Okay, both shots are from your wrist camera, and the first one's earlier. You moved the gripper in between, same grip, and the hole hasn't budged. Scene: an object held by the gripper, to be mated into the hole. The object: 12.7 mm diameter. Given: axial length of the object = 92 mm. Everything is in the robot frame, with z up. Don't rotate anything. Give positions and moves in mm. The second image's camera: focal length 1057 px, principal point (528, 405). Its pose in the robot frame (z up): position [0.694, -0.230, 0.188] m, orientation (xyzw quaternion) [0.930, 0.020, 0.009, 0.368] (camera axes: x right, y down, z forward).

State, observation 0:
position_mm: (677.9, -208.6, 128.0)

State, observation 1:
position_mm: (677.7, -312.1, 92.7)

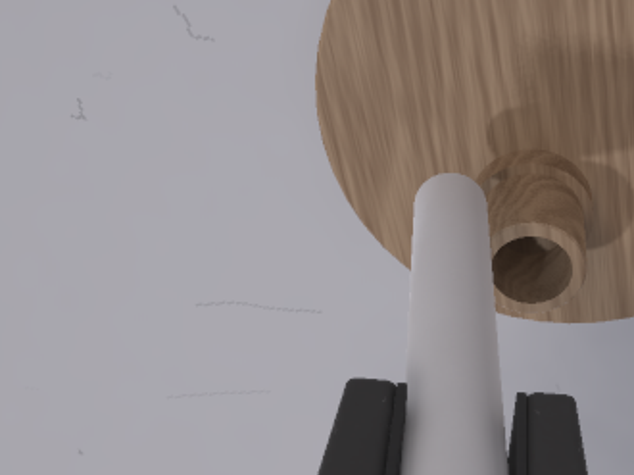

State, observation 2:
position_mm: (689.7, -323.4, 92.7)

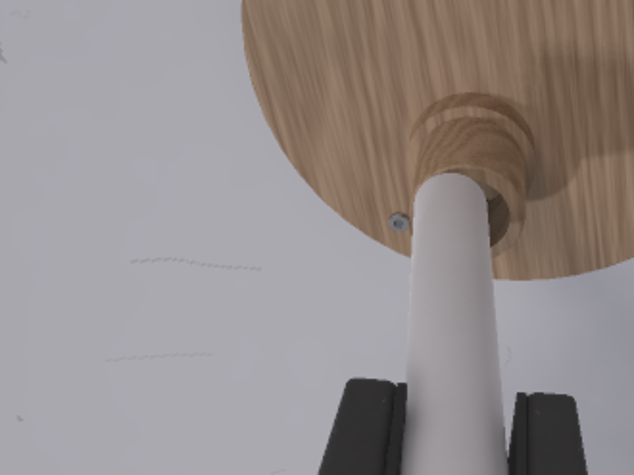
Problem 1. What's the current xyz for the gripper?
(689.7, -323.4, 92.7)

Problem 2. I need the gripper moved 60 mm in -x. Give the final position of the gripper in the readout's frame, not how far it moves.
(629.7, -323.4, 92.7)

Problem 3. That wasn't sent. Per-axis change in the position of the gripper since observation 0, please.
(11.8, -114.8, -35.3)

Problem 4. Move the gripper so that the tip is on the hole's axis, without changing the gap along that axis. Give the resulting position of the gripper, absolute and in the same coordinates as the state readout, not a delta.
(692.5, -326.8, 92.7)
